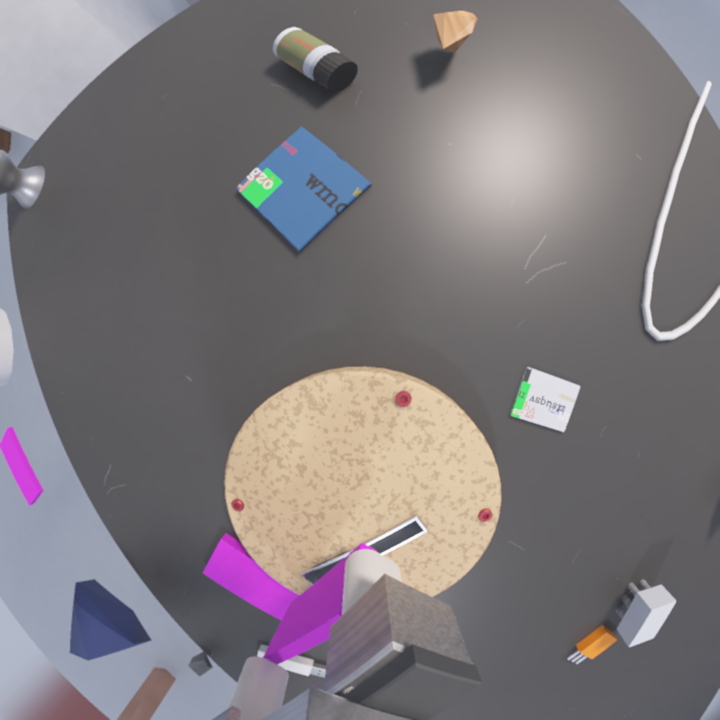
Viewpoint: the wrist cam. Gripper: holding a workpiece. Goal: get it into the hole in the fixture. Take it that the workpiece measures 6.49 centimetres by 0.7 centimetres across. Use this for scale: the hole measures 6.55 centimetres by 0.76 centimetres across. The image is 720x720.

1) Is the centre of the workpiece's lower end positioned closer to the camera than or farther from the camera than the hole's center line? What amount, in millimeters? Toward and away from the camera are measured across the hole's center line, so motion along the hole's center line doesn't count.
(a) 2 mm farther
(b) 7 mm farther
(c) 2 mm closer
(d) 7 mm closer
b

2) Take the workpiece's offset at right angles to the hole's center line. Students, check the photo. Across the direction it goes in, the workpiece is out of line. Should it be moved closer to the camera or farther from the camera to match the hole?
Closer

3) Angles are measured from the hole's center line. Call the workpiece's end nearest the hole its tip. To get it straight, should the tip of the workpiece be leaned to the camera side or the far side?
Lean it 8° to the far side.

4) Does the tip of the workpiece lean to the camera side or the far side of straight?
It leans to the camera side, by 8°.

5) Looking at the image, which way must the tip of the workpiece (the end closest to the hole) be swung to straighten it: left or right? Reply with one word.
left

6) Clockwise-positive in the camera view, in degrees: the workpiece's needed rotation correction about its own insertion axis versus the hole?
19°

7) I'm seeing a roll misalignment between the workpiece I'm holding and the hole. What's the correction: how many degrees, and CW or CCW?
19° CW

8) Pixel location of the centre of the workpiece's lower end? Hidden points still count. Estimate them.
[328, 580]

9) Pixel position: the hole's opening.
[360, 556]

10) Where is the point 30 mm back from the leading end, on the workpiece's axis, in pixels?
[307, 631]

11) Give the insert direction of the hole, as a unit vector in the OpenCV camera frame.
[0.09, -0.09, 0.99]

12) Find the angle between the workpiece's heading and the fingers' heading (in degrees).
17°

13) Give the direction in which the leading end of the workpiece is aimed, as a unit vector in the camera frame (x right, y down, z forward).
[0.21, -0.21, 0.96]

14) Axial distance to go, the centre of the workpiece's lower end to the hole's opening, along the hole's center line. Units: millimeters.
14 mm

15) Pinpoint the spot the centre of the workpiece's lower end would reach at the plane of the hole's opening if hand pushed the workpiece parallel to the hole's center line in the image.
[333, 562]
